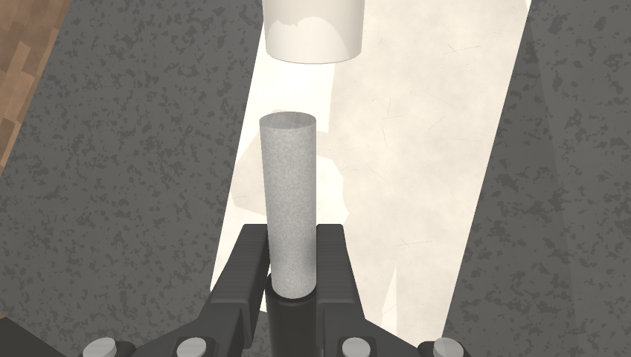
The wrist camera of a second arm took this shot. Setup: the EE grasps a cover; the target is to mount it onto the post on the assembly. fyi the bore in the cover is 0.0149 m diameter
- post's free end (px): (287, 119)
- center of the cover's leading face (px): (313, 50)
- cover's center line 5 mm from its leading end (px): (313, 25)
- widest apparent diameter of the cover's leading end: 95 px
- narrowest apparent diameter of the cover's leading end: 26 px
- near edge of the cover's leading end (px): (315, 64)
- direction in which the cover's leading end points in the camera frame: [0.00, 0.82, 0.57]
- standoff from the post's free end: 16.4 mm
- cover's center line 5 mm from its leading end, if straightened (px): (313, 25)
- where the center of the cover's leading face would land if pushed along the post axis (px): (313, 123)

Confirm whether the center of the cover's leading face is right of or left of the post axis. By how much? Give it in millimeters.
right, 6.3 mm

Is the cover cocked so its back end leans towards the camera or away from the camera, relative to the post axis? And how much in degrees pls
towards, 7.4°

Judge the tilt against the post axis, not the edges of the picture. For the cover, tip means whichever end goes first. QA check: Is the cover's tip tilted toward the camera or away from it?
The tip is tilted 7.4° away from the camera.

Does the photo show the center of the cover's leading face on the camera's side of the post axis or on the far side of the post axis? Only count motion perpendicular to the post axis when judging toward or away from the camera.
camera's side

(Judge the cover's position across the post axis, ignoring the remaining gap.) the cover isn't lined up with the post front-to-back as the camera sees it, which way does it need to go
back, away from the camera
